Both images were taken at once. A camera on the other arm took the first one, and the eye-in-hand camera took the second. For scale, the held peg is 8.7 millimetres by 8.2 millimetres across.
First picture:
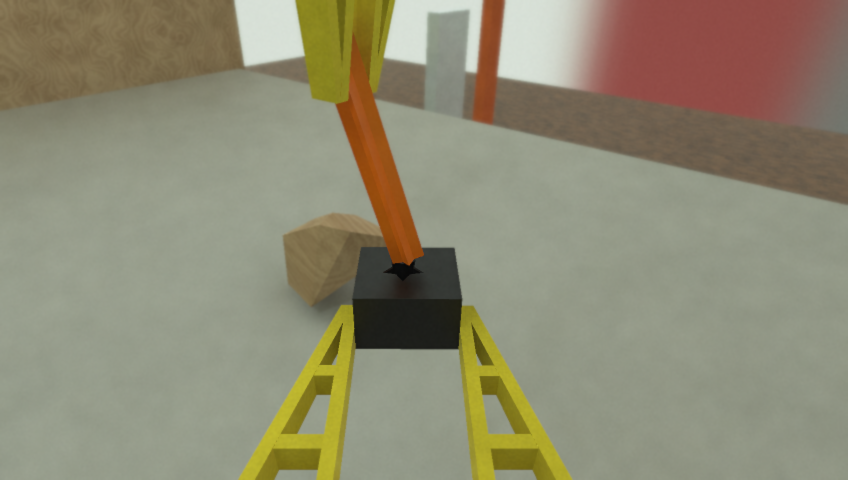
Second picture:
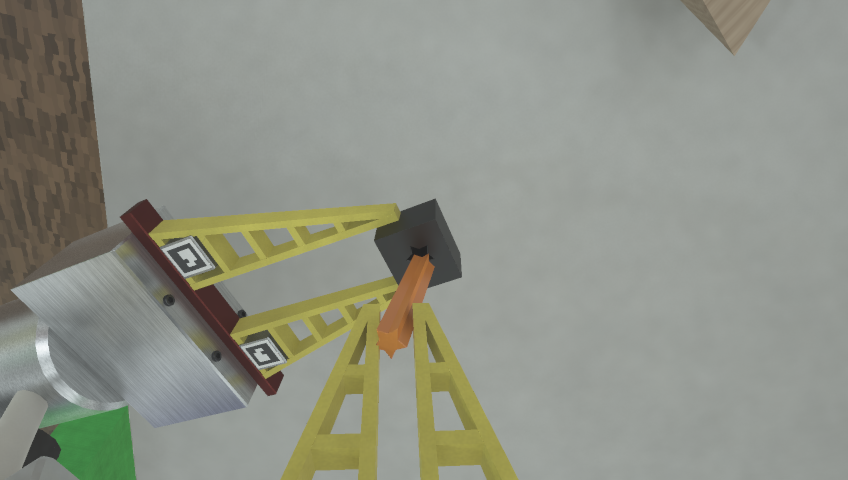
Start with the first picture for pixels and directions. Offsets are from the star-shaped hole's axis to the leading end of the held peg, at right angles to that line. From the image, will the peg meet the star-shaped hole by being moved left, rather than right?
Yes
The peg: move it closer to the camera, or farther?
Closer
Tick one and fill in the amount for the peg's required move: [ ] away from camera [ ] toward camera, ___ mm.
Toward camera, 1 mm
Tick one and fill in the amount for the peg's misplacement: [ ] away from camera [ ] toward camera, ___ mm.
Away from camera, 1 mm
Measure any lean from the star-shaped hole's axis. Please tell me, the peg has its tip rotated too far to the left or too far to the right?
Too far to the right.
